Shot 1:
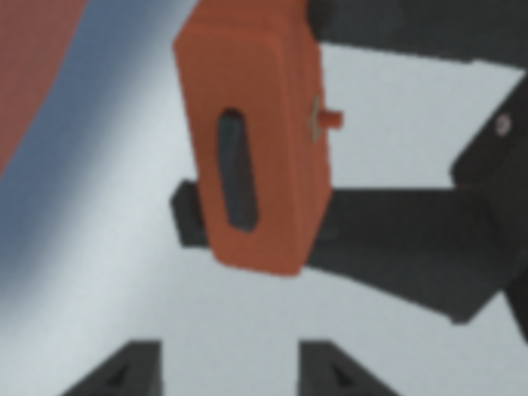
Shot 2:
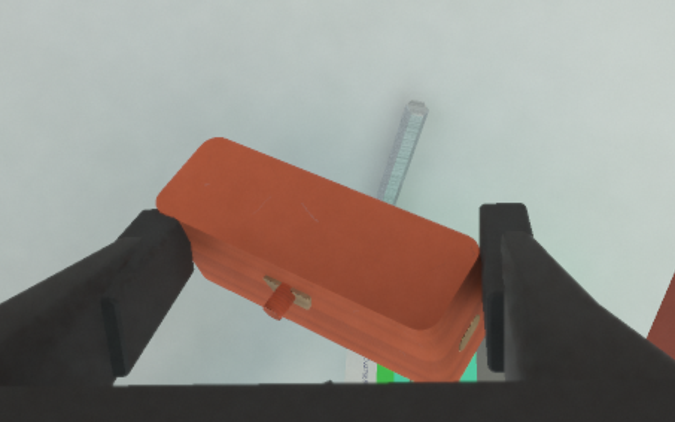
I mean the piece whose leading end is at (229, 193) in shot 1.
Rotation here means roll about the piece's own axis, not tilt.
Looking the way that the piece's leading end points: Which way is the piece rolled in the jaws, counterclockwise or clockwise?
clockwise
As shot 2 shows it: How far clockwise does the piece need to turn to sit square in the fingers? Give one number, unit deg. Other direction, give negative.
-30
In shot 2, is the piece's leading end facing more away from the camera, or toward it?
away
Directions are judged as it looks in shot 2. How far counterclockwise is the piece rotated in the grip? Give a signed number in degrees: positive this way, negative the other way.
-30
